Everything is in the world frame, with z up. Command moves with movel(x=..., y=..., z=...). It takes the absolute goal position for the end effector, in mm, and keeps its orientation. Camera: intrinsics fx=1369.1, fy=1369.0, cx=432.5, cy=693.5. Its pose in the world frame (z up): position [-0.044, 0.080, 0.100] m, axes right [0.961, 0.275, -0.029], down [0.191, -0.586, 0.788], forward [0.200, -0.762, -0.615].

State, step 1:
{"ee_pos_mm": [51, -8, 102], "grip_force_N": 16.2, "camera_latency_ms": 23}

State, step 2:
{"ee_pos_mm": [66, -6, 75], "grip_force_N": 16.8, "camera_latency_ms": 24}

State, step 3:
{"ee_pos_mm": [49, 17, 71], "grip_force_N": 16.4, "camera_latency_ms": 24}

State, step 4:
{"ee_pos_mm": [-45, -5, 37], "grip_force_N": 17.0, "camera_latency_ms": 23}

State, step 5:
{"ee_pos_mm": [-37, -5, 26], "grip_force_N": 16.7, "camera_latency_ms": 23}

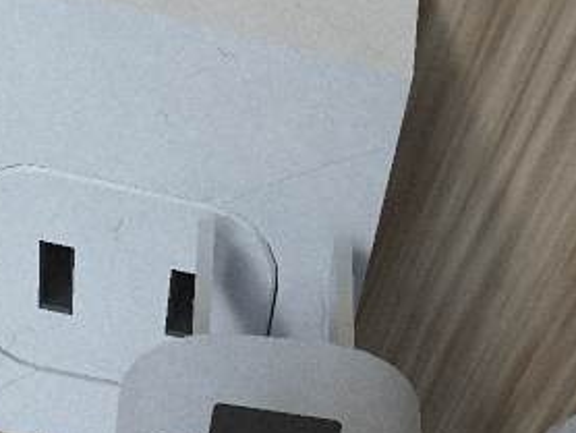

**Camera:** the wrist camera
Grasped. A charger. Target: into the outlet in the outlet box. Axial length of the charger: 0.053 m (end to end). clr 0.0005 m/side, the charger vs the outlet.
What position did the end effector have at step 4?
[-45, -5, 37]
